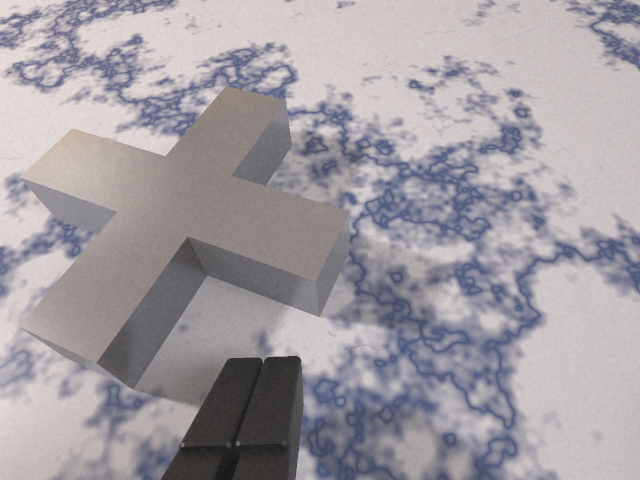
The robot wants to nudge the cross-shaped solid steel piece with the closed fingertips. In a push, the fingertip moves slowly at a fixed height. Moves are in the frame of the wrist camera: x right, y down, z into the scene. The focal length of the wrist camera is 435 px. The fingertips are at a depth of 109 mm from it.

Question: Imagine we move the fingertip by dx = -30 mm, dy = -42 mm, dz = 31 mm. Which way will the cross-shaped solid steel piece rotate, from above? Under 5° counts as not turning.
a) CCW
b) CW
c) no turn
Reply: c

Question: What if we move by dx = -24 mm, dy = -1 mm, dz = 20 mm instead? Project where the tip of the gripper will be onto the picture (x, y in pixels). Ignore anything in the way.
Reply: (193, 358)

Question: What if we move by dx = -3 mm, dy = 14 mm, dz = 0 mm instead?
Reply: (254, 438)

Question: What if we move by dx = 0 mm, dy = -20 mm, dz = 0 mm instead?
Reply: (265, 304)
